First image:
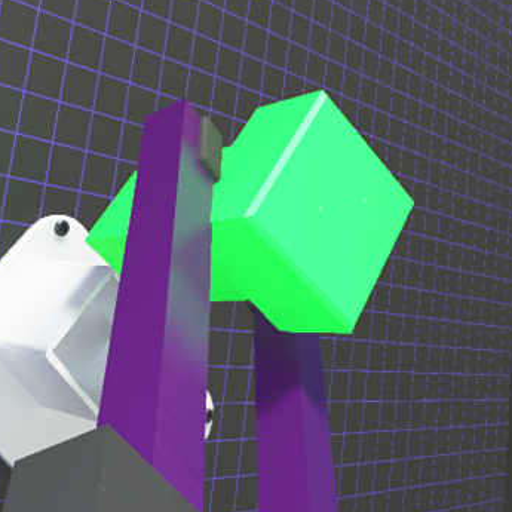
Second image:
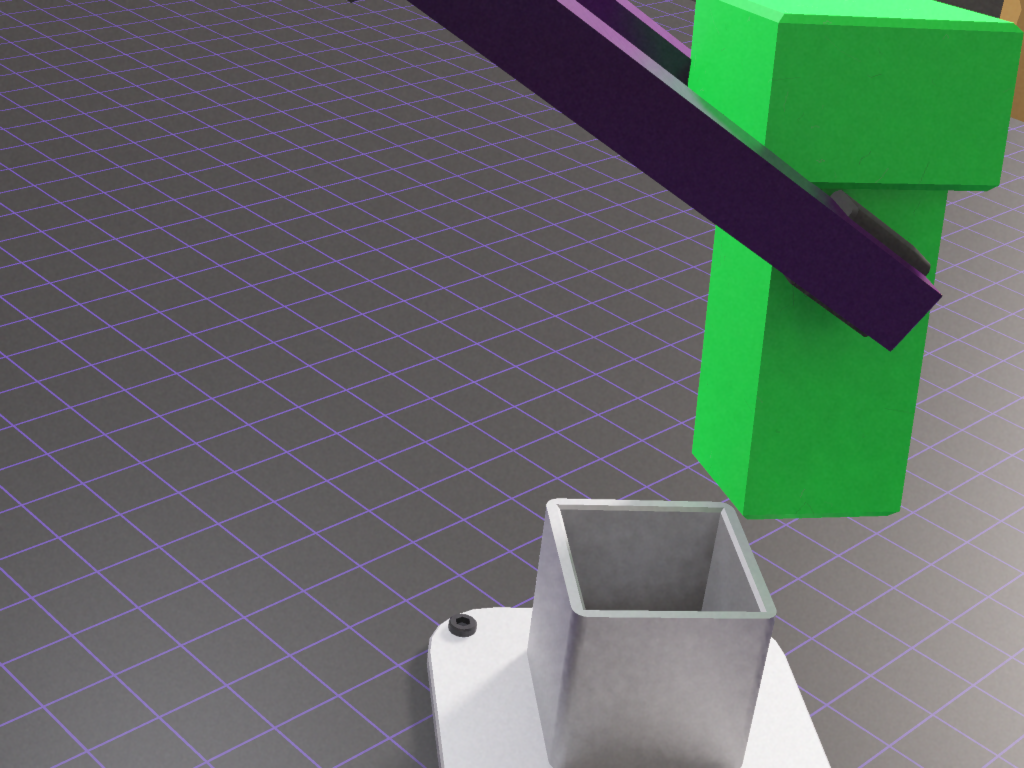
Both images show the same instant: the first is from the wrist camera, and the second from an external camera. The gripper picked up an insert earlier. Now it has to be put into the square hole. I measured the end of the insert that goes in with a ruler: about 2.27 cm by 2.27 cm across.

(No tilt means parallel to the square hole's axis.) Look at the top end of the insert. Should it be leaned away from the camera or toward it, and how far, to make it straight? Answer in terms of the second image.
Toward the camera, 9 degrees
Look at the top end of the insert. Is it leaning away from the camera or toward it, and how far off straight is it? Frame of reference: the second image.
Away from the camera, 9 degrees
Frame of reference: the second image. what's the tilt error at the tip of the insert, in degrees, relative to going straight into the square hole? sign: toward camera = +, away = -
+9°
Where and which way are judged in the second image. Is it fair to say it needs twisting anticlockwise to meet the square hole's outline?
No
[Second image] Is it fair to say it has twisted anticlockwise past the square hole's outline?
Yes
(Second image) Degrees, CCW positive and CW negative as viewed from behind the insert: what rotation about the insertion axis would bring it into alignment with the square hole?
-4°
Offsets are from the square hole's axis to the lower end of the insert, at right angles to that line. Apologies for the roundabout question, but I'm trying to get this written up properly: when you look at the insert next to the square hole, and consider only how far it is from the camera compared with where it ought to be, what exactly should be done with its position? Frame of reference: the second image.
Move it closer to the camera
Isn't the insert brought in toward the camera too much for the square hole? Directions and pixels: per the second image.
No
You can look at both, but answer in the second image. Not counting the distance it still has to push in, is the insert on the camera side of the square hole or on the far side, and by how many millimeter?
On the far side, 20.6 mm.
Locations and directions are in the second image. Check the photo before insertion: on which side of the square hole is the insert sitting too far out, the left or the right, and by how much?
The right, 16.1 mm
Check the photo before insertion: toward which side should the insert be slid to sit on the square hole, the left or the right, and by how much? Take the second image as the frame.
The left, 16.1 mm
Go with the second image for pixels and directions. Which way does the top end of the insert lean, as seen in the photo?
Left
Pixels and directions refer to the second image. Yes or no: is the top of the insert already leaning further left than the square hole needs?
yes
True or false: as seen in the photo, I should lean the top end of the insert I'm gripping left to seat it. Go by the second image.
False
